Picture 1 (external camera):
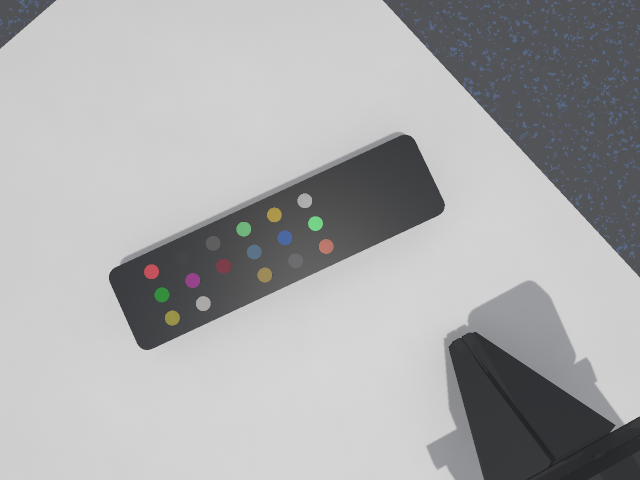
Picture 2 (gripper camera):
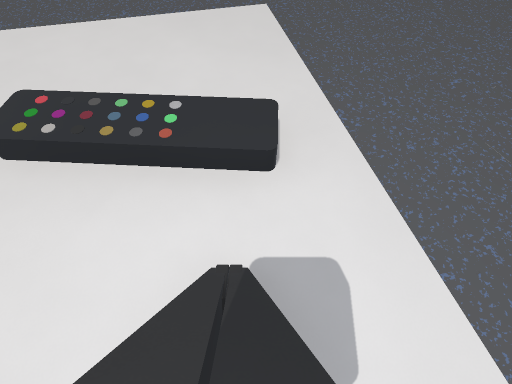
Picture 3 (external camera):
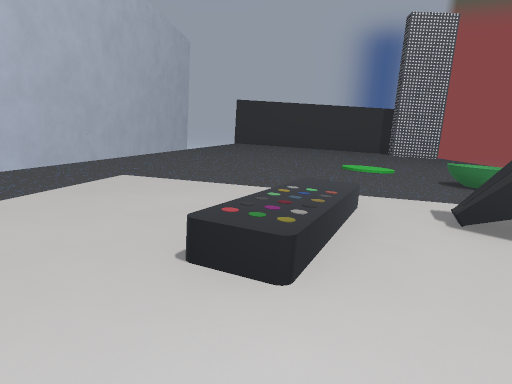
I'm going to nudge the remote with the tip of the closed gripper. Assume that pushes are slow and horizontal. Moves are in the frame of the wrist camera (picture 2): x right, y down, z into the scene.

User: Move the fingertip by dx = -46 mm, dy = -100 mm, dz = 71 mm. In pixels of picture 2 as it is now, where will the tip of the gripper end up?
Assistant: (171, 94)

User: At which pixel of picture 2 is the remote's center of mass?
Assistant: (140, 128)

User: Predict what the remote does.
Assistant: It slides, and turns counterclockwise by about 40° (seen from above).

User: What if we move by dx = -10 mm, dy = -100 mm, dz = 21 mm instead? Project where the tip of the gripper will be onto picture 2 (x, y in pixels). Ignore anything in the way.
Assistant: (213, 60)
